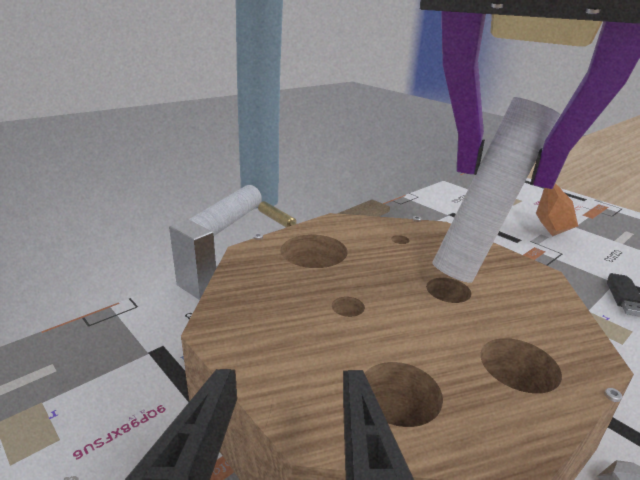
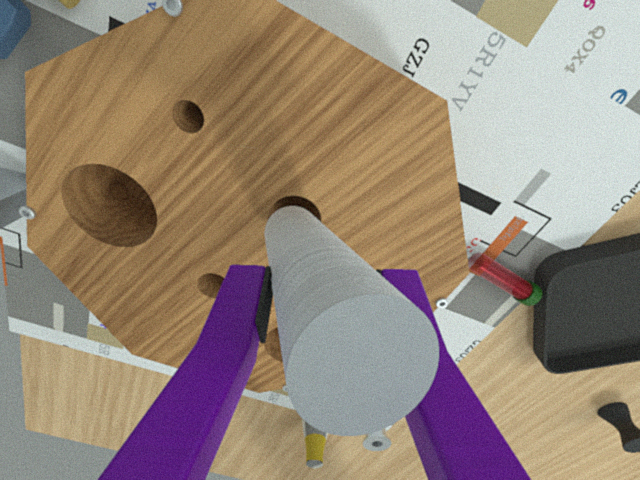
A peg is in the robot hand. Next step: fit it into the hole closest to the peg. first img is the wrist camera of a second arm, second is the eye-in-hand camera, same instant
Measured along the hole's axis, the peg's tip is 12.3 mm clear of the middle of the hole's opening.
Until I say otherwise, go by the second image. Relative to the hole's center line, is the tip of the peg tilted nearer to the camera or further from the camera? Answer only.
Further
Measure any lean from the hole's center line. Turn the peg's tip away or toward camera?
toward
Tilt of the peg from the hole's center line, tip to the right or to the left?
Left
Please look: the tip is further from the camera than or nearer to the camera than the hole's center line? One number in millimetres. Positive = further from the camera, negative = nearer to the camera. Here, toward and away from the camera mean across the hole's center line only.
0.0
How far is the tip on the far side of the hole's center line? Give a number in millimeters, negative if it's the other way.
0.0
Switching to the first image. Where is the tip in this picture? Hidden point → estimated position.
[452, 271]
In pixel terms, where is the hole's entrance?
[448, 289]
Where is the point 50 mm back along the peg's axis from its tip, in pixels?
[494, 189]
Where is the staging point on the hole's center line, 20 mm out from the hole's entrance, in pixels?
[454, 259]
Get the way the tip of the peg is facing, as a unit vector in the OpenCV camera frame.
[-0.36, 0.89, 0.28]
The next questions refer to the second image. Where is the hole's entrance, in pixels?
[294, 220]
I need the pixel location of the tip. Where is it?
[292, 233]
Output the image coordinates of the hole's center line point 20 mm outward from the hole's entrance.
[290, 242]
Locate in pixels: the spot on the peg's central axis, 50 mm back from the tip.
[312, 270]
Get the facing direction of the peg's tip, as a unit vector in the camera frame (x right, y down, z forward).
[-0.20, -0.23, 0.95]
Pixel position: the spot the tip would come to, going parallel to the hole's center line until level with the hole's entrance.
[294, 220]
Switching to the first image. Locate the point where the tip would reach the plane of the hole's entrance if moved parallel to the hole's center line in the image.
[448, 289]
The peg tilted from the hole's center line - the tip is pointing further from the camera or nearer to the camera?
Nearer
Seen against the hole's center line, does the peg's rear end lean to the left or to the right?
Right
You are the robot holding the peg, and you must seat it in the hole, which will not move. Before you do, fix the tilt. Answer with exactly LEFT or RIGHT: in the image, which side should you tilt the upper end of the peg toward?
LEFT
